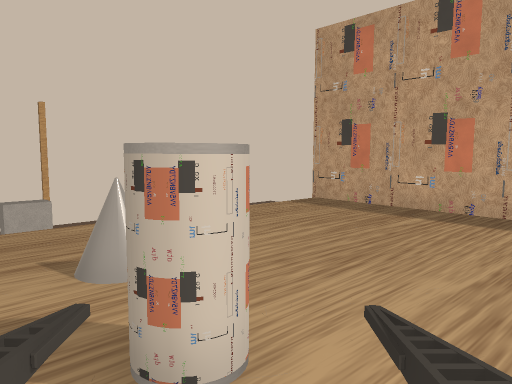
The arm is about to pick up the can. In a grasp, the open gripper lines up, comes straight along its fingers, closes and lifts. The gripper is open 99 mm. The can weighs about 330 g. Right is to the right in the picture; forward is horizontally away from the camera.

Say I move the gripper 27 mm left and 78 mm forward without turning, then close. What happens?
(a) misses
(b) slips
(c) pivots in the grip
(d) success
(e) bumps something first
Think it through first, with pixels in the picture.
Open fingertips: (101, 252) and (277, 253)
Their height above the table: 61 mm
Way in: clear.
The fingers overlap it by 36 mm from their tips.
Width at the pads: 65 mm
Once gripped, the pads press on it head-on.
Weight: about 330 g
Center of mass: (189, 254)
The pads can hold that.
Answer: d

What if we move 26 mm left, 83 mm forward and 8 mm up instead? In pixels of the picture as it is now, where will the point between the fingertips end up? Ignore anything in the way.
(193, 237)

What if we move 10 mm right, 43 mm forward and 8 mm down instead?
(255, 289)

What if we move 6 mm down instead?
(227, 325)

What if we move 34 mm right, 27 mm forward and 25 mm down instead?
(310, 339)
